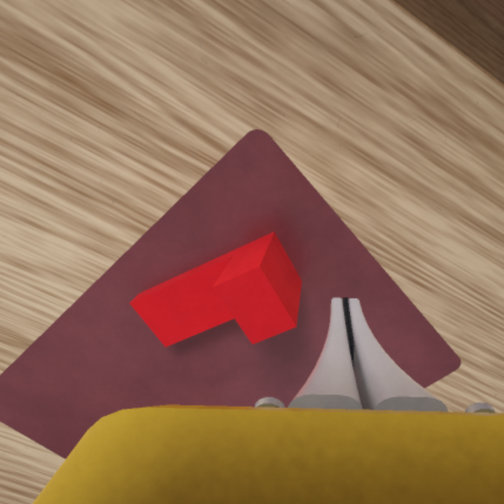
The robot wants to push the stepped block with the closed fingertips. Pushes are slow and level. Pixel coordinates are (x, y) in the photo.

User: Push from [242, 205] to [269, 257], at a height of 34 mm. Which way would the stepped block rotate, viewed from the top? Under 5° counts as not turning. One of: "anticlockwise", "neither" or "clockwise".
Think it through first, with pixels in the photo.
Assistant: In the photo, it goes mostly down.
The center of mass is at [235, 290]. Projected to the push's height, it's at [230, 300].
The push's line passes right of the center of mass.
Pushing down, right of the center of mass, turns it clockwise.
Answer: clockwise
